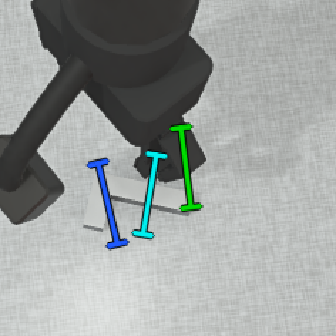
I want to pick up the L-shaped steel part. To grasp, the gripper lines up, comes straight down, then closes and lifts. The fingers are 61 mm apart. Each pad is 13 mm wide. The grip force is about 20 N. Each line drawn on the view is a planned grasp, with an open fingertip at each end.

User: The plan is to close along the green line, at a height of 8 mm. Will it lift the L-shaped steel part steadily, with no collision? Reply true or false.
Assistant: false
